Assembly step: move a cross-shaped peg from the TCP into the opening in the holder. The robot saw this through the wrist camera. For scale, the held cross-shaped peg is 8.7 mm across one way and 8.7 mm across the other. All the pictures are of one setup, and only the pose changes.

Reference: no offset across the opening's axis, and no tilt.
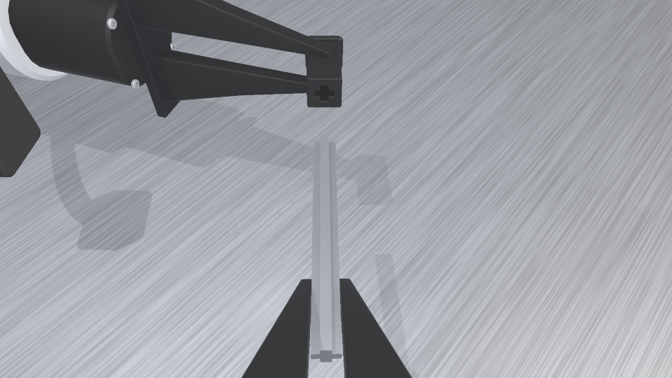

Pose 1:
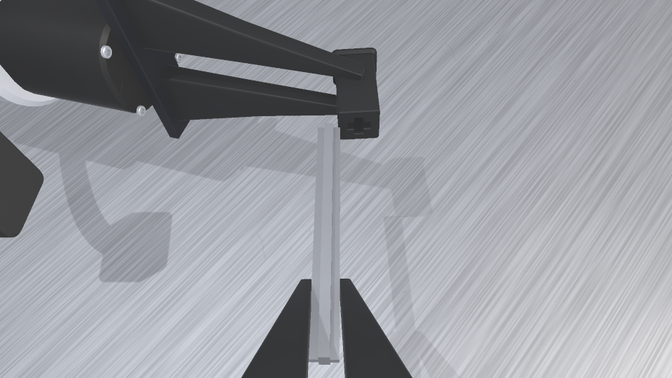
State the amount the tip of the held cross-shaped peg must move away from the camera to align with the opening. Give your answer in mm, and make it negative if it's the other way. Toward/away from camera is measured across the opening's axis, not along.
-1

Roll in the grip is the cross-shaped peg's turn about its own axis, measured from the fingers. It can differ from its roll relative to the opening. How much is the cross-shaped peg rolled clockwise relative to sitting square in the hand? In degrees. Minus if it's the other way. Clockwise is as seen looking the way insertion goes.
-1

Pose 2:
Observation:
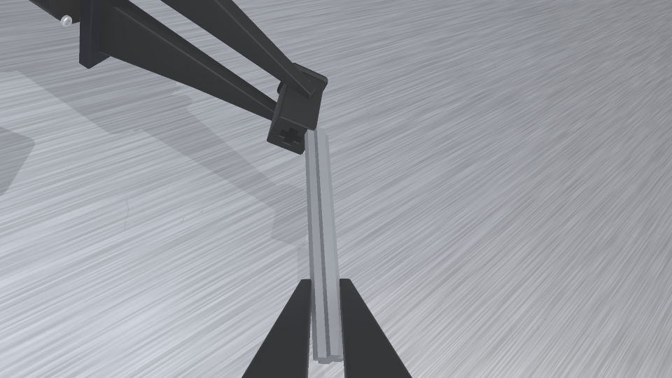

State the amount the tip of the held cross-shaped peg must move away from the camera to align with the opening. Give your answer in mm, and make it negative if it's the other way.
6

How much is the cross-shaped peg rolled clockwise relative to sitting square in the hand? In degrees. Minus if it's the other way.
24

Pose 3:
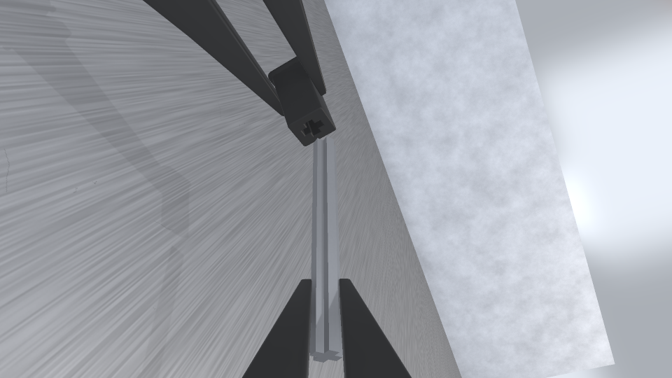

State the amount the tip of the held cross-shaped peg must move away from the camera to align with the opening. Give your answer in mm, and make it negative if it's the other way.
-1

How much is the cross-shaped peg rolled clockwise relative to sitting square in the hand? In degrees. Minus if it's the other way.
31

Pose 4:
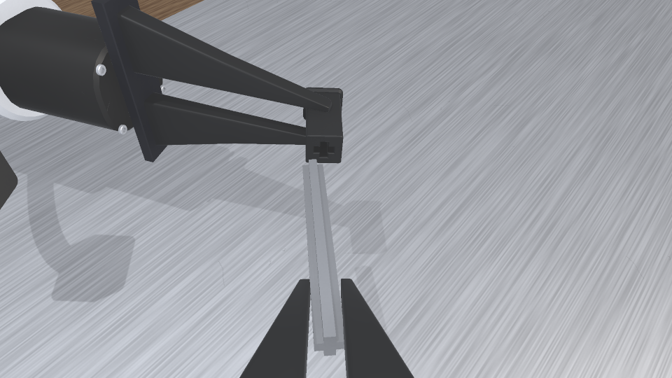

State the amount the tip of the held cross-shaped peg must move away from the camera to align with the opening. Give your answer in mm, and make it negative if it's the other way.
-1

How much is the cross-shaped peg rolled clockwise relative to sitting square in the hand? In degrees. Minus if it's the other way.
0

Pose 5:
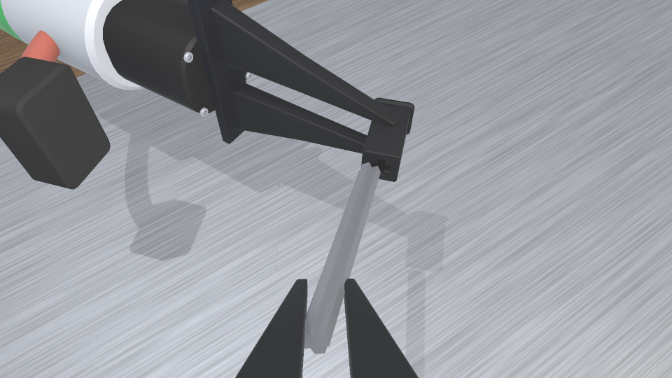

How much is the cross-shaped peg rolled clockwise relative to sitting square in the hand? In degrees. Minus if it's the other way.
-27

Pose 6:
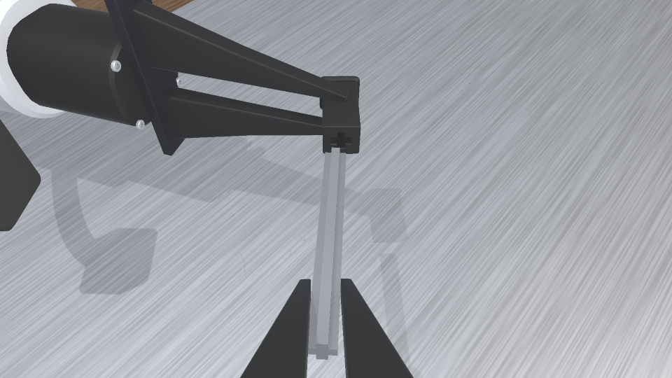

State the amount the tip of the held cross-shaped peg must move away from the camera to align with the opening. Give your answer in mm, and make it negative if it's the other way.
0

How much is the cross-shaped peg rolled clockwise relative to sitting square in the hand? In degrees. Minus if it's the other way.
0

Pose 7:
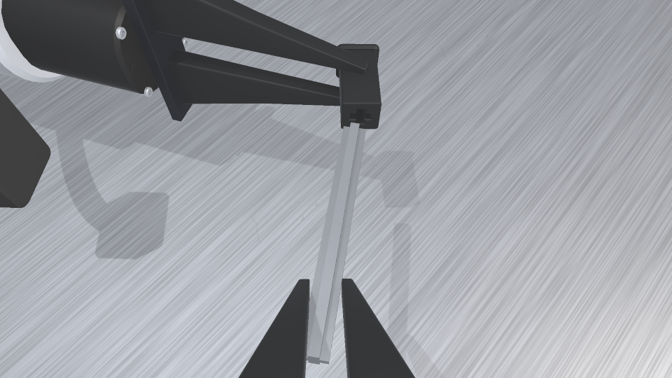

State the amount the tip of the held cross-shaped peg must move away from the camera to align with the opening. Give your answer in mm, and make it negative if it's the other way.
6

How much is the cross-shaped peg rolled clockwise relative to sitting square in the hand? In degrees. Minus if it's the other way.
0
